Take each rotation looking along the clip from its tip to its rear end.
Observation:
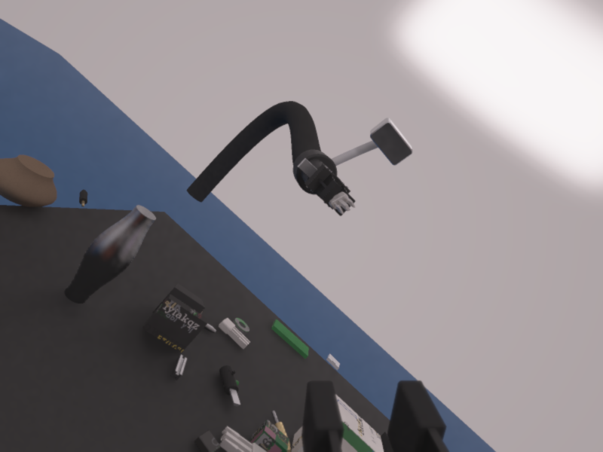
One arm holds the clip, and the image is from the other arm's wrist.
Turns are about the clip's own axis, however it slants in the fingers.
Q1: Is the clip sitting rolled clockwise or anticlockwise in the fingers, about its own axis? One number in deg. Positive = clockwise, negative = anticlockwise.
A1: 19
